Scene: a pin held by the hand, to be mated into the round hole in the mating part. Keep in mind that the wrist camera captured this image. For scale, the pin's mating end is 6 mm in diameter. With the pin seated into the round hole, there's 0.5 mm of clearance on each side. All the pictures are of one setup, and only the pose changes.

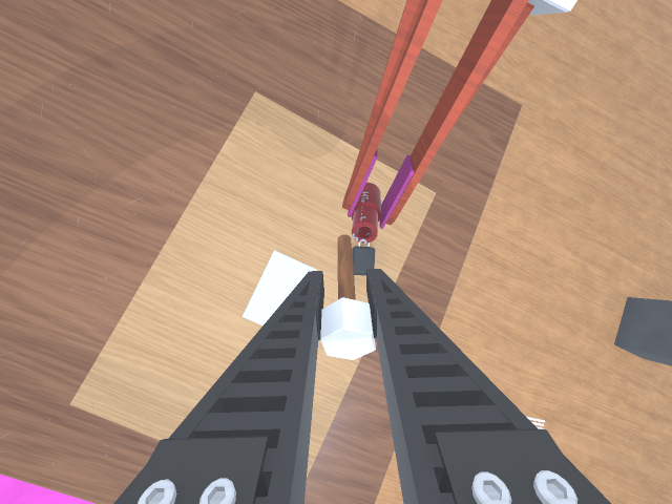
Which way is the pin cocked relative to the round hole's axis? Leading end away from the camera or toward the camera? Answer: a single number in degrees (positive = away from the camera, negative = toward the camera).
1
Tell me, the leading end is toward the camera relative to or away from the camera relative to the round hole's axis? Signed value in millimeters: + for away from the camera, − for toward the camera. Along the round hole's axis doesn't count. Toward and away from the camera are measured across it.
0.5
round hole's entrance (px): x=364, y=233
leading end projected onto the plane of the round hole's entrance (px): x=345, y=232

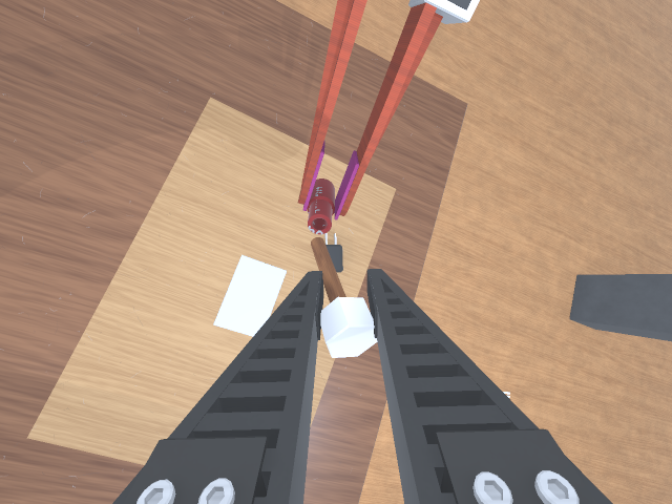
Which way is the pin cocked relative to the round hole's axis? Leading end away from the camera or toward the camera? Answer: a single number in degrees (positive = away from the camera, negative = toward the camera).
3
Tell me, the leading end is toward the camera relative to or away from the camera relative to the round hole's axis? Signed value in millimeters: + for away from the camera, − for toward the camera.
-1.3
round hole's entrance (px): x=319, y=225
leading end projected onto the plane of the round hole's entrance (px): x=318, y=222
